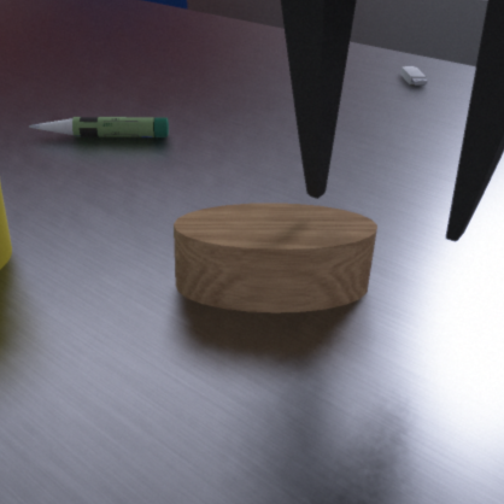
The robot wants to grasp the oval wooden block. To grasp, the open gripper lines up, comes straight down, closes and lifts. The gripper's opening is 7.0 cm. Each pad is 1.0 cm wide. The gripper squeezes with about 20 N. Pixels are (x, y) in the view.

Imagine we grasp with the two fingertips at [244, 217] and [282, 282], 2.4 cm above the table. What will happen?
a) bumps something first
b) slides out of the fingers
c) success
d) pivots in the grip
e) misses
c
